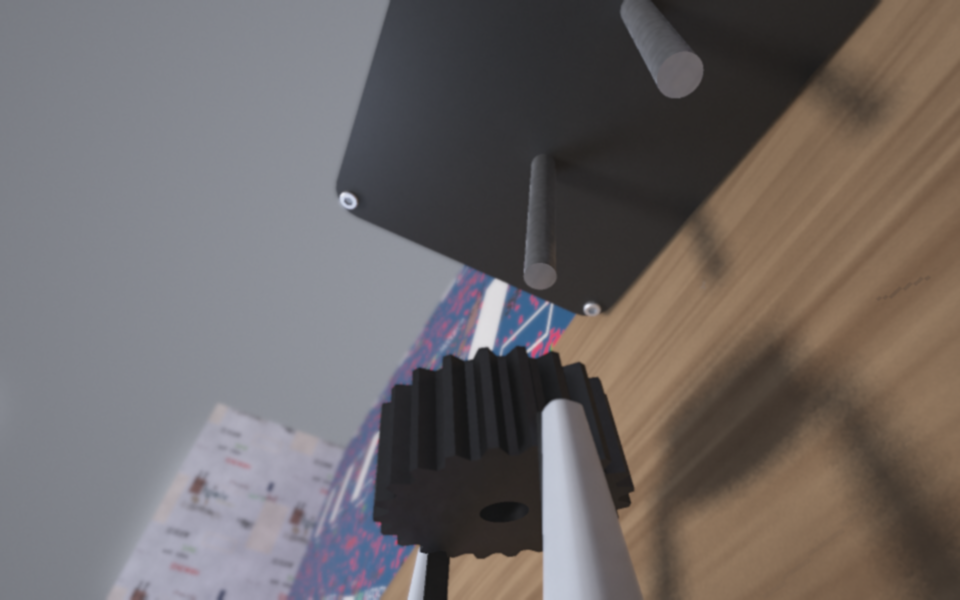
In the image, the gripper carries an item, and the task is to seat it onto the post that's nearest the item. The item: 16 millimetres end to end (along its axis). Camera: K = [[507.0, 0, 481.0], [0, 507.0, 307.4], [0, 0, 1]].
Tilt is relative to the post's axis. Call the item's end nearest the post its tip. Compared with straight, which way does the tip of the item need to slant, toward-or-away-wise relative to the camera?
Away from the camera
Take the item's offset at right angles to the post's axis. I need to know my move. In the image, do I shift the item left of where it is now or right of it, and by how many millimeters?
Right of it, 6.6 mm
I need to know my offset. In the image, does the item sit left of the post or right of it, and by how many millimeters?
Left of it, 6.6 mm
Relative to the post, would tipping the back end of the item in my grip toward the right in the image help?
No
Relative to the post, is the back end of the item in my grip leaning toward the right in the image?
Yes
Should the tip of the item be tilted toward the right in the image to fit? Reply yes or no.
yes
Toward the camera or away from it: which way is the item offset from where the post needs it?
Away
